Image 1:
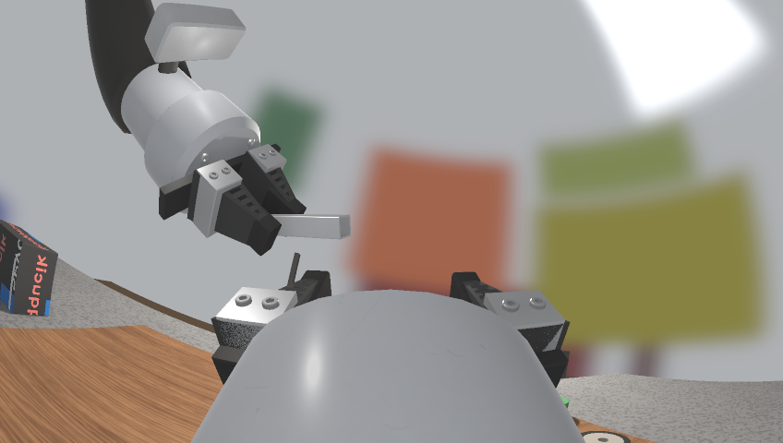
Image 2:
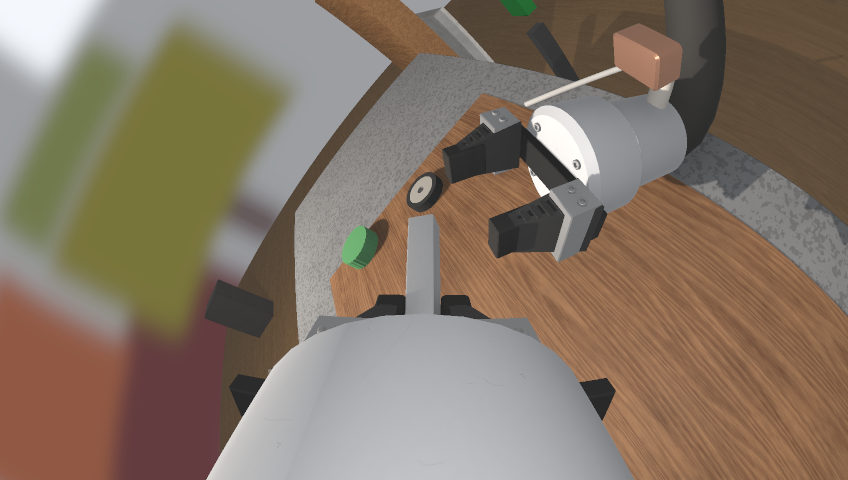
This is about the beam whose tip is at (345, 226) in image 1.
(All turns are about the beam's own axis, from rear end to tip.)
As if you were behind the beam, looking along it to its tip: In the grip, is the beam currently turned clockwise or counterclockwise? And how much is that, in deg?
17.2° counterclockwise
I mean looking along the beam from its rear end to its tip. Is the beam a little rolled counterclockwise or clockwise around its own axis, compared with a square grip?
Counterclockwise
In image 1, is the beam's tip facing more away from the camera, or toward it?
Toward
